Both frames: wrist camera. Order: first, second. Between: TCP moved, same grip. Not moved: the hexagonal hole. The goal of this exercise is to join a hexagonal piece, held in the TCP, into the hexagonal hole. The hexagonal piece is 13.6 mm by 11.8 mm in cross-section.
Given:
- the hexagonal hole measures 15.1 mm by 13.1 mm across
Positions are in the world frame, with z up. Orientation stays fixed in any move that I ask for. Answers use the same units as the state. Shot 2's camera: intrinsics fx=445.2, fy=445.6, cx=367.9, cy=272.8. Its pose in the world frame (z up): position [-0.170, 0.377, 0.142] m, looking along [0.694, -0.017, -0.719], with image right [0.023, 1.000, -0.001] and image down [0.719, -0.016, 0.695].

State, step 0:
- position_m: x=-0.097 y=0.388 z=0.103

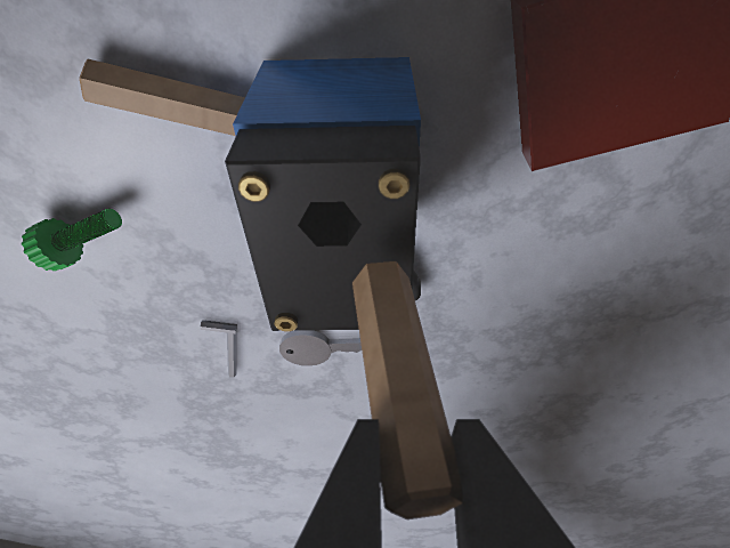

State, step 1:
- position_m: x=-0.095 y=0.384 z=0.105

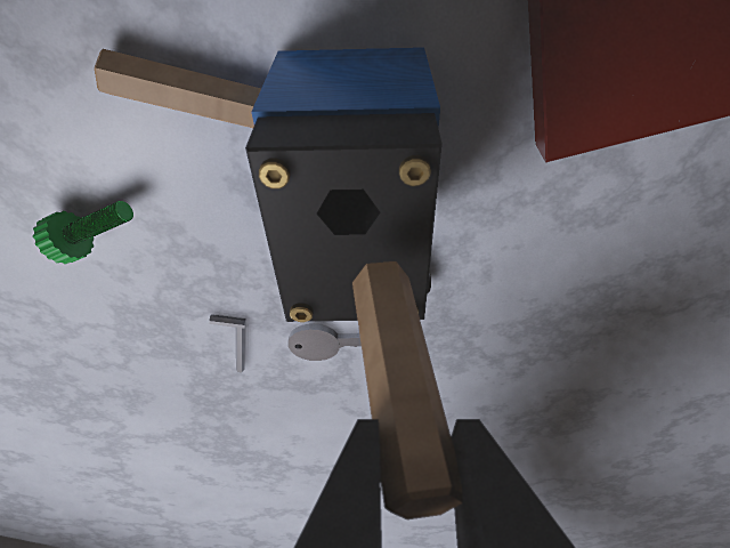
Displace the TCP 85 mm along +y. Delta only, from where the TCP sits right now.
x=0.000 y=0.085 z=0.000
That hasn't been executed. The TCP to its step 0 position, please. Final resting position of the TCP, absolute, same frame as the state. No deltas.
x=-0.097 y=0.388 z=0.103
